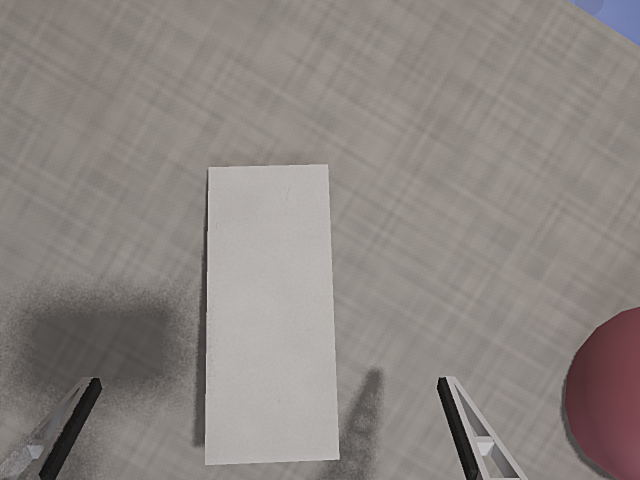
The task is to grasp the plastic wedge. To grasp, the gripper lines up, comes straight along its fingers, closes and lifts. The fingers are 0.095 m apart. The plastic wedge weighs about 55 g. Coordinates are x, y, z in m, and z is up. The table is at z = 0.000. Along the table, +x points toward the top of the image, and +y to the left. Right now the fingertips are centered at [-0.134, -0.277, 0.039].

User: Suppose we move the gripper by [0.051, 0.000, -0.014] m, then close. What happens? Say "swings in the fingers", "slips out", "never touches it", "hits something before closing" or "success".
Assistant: never touches it

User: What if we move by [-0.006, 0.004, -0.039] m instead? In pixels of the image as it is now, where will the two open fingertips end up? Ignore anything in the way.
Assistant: [139, 359] and [397, 358]

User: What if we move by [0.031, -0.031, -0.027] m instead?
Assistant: [227, 260] and [505, 262]

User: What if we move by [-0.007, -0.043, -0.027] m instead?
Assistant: [263, 372] and [536, 371]

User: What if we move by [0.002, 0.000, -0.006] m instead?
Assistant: [110, 369] and [431, 369]

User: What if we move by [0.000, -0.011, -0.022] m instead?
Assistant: [164, 357] and [450, 357]

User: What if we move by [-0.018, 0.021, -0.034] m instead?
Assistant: [88, 397] and [353, 396]
